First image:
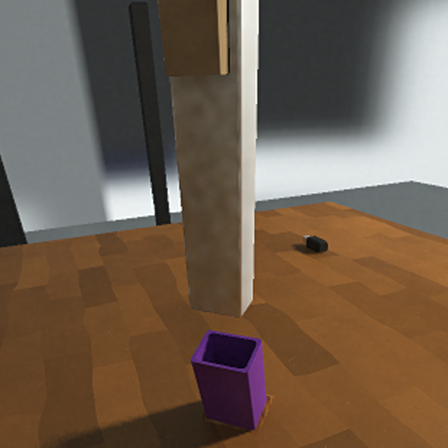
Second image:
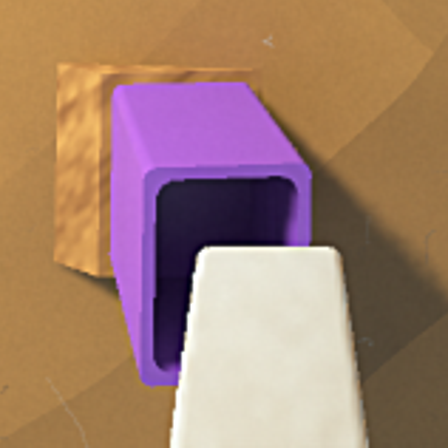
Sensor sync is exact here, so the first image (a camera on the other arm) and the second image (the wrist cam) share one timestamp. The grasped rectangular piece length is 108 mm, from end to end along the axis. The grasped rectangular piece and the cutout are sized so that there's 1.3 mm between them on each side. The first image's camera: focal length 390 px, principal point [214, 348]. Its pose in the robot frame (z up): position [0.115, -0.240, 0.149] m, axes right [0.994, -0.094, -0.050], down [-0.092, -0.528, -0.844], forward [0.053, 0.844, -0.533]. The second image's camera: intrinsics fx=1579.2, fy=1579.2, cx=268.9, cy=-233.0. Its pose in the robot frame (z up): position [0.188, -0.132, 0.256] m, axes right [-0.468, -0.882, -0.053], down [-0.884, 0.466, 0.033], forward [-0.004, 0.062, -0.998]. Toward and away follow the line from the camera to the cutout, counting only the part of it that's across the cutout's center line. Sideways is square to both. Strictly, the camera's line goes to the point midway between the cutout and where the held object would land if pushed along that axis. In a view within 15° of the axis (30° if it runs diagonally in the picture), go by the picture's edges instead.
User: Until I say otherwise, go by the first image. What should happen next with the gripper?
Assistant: Swing the grasped rectangular piece's tail end 7 degrees left and 9 degrees toward the camera, pivoting on its tip. Shift the grasped rectangular piece 1 mm left and 1 mm away from the camera. Then push it straight in.
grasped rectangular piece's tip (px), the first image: [221, 305]
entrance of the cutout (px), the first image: [226, 350]
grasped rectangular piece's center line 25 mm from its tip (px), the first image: [219, 249]
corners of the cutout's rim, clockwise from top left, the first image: [209, 332], [258, 341], [245, 369], [193, 359]
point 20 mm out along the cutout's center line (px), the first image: [220, 318]
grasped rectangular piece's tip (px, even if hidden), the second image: [269, 345]
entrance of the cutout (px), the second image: [226, 274]
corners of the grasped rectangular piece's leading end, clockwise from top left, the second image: [207, 254], [331, 254], [331, 436], [207, 436]
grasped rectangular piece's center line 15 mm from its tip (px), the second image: [269, 396]
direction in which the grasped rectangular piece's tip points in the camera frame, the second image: [0.00, 0.00, 1.00]
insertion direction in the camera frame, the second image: [-0.18, -0.04, 0.98]
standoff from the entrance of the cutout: 28 mm
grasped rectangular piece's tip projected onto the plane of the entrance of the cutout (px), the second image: [230, 260]
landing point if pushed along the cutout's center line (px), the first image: [229, 351]
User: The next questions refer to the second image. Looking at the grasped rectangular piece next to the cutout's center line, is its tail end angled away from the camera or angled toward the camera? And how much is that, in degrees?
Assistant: 6 degrees toward
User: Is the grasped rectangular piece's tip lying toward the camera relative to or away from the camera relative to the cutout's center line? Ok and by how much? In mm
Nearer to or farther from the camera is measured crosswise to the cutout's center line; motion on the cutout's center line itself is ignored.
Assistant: 1 mm toward
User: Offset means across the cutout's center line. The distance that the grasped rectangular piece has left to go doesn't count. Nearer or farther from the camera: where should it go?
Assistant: farther
